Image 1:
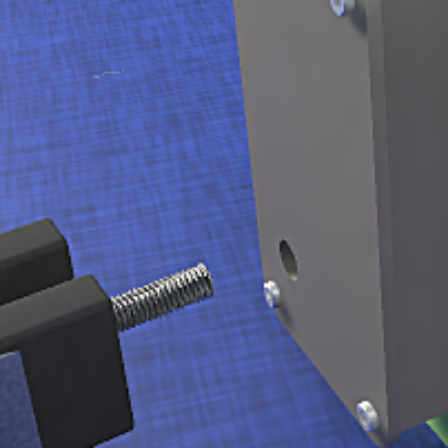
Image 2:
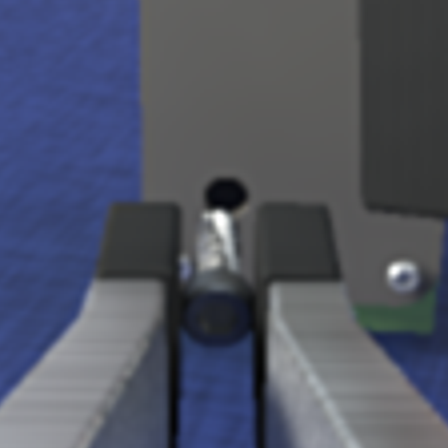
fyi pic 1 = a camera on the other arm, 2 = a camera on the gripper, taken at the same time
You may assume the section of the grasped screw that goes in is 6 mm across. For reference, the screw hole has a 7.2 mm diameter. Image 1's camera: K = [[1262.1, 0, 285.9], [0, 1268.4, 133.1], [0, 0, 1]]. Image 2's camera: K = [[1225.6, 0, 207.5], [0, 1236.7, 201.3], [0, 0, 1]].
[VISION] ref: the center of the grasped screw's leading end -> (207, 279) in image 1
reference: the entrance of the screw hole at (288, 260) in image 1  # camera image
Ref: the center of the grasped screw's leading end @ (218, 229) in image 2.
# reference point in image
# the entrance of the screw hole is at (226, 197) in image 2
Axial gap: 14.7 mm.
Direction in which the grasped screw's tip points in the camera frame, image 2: [0.01, -0.40, 0.92]
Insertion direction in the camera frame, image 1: [0.90, -0.27, 0.33]
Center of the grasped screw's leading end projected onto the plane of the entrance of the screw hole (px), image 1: (287, 252)
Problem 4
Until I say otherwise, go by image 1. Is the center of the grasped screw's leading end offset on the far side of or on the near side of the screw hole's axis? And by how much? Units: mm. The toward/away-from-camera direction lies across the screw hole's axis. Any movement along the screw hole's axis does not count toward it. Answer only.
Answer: Near side, 0.8 mm
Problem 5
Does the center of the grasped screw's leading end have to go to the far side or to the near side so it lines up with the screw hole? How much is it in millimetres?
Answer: Far side, 0.8 mm
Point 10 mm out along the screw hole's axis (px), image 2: (221, 225)
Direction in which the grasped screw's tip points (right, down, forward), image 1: [0.87, -0.30, 0.39]
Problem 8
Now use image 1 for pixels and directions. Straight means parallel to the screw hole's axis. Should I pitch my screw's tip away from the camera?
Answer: No.
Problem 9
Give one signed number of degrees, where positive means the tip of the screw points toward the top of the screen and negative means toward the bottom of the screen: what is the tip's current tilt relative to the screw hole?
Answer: 2.4
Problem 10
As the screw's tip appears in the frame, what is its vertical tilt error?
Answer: Tip tilted up
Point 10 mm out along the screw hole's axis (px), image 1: (234, 278)
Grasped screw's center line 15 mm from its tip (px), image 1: (123, 312)
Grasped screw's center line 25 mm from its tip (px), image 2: (217, 314)
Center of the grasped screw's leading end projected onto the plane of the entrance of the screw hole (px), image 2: (225, 189)
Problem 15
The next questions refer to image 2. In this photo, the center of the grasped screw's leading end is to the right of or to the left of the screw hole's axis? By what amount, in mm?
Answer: Left, 0.3 mm
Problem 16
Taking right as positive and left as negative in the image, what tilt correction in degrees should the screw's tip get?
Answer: 4.1°
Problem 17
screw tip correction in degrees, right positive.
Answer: 4.1
